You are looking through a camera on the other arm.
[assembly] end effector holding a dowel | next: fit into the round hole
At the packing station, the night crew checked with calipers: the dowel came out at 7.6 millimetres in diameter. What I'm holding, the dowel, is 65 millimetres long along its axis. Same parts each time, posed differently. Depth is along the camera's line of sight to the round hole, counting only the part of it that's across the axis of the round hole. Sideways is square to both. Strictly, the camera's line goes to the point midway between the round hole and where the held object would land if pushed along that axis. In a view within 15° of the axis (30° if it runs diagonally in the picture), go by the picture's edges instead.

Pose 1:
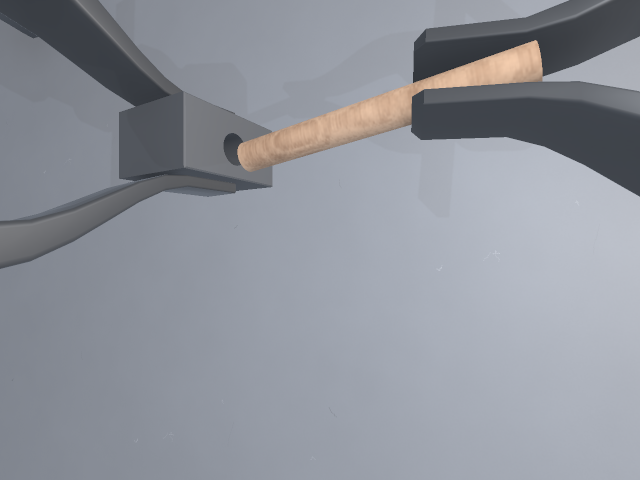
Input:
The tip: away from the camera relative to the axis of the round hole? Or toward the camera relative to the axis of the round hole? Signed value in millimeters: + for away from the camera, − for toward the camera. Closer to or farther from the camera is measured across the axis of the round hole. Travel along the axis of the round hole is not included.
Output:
-5
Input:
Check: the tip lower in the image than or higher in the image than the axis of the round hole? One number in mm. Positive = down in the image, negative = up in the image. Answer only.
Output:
3
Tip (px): (247, 157)
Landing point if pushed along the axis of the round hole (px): (226, 160)

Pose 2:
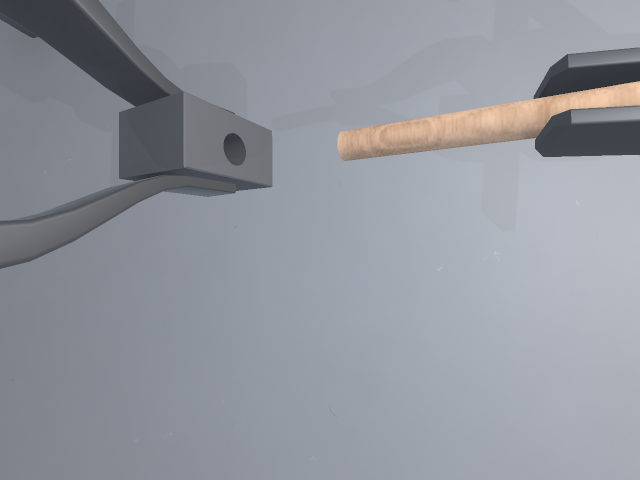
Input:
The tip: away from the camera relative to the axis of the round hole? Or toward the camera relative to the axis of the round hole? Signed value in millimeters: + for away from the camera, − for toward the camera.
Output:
9
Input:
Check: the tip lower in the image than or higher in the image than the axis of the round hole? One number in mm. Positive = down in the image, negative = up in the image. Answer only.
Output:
4
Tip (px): (343, 146)
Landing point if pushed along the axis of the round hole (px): (257, 160)

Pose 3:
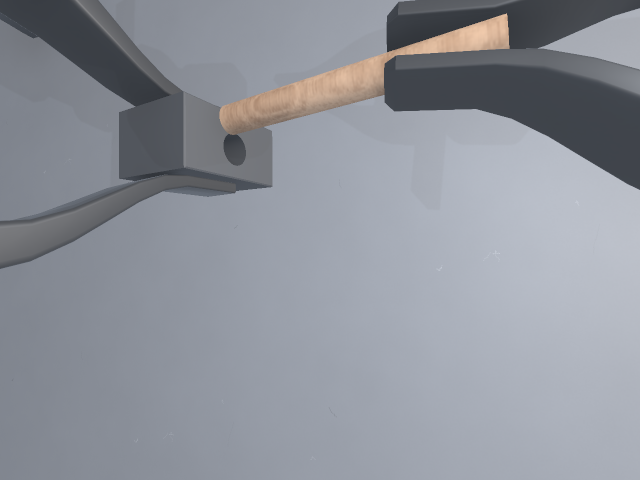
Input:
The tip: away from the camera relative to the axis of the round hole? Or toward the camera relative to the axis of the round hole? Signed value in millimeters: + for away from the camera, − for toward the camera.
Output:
-2
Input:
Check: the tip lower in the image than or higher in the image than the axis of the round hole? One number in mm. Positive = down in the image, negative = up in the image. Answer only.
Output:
-8
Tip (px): (229, 120)
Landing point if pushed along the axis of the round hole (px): (222, 121)

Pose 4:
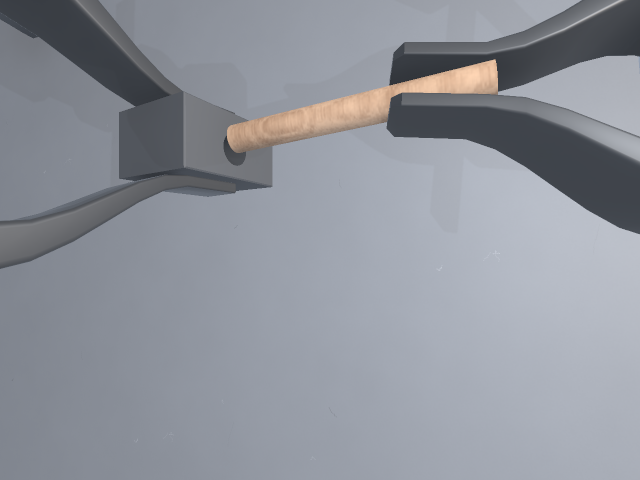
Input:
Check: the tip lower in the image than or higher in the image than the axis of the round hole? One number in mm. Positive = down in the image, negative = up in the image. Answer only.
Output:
-3
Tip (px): (235, 139)
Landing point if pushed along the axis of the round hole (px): (233, 139)
